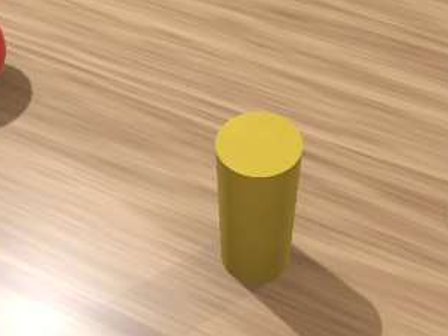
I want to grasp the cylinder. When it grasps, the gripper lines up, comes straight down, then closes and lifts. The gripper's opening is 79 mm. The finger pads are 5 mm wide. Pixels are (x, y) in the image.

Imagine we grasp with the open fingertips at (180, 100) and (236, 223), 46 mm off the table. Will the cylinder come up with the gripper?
No
